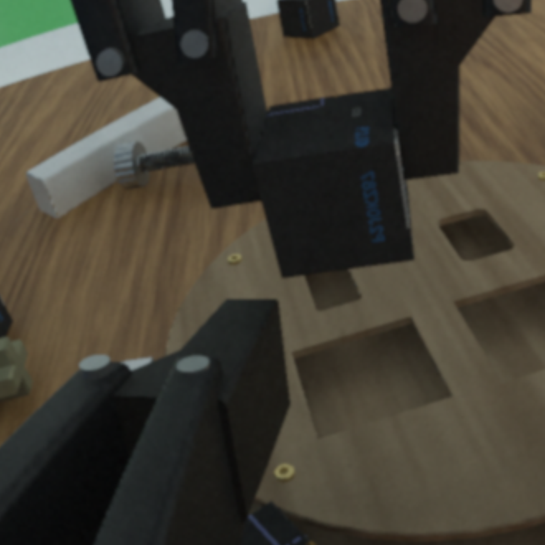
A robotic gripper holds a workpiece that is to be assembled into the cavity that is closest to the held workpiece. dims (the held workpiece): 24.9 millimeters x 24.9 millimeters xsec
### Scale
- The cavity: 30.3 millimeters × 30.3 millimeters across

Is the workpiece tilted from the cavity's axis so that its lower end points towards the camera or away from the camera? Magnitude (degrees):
0 degrees

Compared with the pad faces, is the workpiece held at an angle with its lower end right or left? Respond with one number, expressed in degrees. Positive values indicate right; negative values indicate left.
0

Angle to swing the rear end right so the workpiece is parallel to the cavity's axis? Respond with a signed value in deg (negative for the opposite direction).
0

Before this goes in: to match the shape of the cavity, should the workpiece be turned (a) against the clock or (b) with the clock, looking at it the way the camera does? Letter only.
a

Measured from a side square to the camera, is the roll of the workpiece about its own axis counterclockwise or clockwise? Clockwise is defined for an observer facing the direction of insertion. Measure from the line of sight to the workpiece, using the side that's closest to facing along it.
clockwise
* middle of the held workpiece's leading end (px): x=349, y=235
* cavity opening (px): x=367, y=373
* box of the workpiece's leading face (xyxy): [285, 197, 412, 278]
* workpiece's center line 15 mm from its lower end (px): x=336, y=168
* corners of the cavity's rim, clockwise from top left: x=291, y=351, x=410, y=316, x=453, y=396, x=317, y=439
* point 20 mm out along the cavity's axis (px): x=352, y=303
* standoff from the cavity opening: 0.0362 m
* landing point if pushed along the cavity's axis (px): x=376, y=369
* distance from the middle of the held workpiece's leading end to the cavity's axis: 0.0023 m
